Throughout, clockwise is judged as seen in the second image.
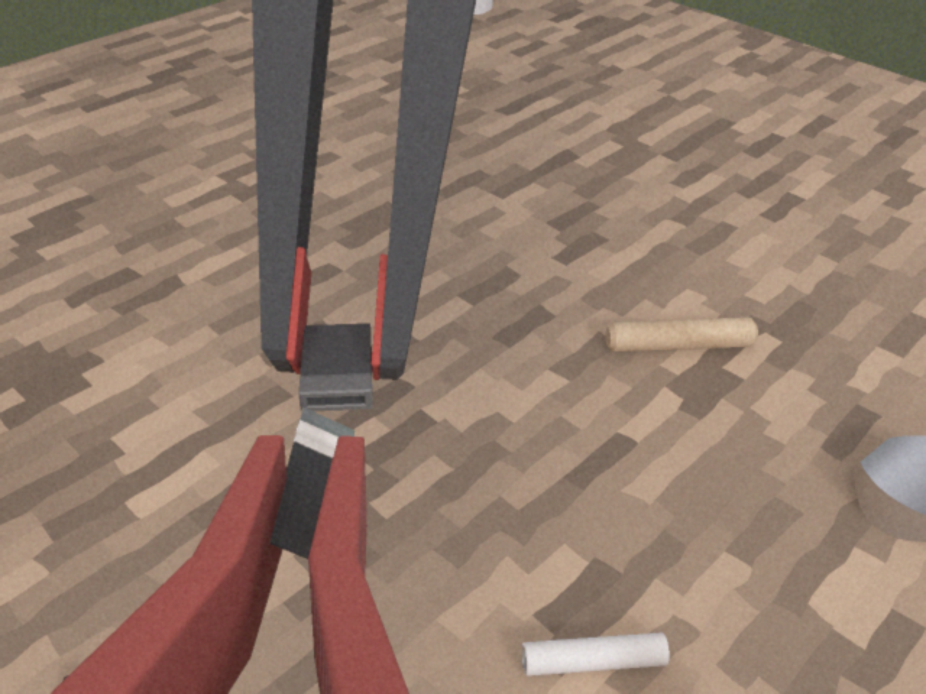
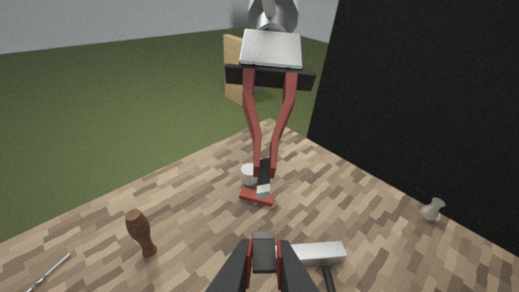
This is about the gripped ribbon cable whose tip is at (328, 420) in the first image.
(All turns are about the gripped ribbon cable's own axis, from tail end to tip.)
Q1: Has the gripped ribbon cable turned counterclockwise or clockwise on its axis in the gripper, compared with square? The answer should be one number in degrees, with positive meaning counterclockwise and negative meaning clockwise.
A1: 29
